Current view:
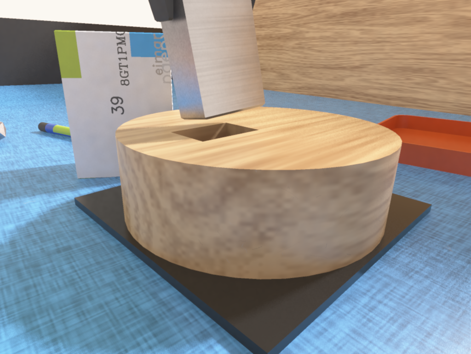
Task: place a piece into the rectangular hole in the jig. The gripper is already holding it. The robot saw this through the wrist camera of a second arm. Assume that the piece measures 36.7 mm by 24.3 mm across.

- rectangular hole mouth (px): (215, 130)
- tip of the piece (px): (223, 112)
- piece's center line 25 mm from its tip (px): (214, 62)
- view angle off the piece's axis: 84.6°
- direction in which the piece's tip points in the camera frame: [0.16, 0.94, 0.28]
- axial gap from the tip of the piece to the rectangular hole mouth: 8 mm
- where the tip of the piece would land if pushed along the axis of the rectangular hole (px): (223, 128)
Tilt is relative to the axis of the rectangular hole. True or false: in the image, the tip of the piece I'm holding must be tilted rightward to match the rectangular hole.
False
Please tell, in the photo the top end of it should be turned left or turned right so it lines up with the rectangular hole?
right
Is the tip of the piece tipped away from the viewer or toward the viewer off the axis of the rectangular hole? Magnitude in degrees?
4.1° toward
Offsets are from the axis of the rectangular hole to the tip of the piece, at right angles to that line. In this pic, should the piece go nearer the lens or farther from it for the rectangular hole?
Nearer
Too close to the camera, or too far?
Too far.
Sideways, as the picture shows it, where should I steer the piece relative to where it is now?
Further left
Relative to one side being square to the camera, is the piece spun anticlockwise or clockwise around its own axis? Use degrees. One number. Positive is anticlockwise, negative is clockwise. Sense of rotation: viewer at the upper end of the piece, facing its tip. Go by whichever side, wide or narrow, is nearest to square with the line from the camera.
33.4
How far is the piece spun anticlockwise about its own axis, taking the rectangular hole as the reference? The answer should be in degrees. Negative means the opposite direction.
-7.9
